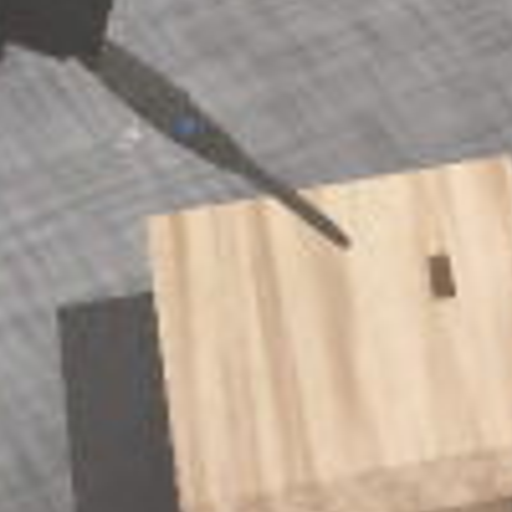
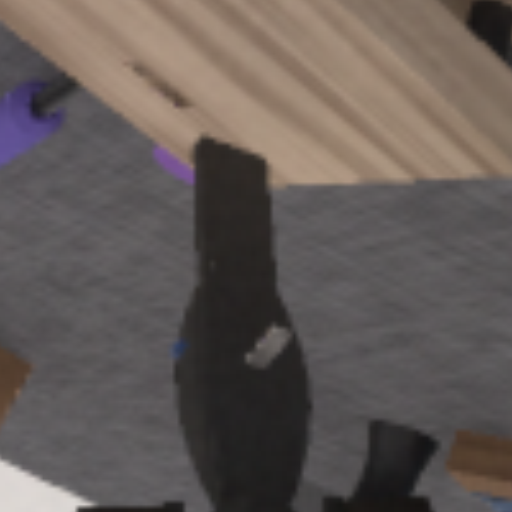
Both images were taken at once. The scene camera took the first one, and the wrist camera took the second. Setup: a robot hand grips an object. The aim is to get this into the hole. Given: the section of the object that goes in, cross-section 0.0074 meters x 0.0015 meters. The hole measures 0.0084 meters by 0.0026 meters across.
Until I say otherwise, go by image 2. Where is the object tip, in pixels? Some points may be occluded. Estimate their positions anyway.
(230, 151)

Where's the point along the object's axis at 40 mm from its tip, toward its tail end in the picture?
(248, 488)

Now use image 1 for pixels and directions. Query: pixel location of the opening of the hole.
(440, 275)

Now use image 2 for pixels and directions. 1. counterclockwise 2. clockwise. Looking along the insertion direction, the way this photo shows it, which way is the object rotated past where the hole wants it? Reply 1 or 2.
1

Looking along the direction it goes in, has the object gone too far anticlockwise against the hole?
Yes

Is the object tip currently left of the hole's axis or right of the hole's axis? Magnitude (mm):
Right, 8.9 mm

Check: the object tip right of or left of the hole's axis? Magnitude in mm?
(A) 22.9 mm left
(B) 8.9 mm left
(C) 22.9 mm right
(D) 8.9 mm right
D

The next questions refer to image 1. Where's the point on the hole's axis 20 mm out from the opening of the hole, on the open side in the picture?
(411, 143)

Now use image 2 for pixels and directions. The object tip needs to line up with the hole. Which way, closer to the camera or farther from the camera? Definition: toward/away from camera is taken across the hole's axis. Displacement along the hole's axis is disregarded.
Farther

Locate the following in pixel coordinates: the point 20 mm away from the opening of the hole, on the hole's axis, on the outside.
(84, 257)

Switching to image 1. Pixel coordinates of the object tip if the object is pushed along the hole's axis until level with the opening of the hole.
(346, 274)

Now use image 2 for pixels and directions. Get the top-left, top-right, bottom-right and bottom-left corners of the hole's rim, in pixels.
(125, 65), (141, 64), (195, 107), (179, 109)

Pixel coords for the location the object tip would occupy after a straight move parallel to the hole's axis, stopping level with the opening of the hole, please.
(252, 96)

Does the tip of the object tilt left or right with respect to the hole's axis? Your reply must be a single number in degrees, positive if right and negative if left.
-16

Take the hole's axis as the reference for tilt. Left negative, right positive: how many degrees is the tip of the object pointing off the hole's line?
-16°

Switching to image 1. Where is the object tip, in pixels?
(336, 234)

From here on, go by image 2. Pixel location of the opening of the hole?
(160, 87)

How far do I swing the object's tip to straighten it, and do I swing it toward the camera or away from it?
29°, toward the camera

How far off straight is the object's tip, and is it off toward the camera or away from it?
29°, away from the camera

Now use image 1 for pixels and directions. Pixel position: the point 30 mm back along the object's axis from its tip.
(149, 95)
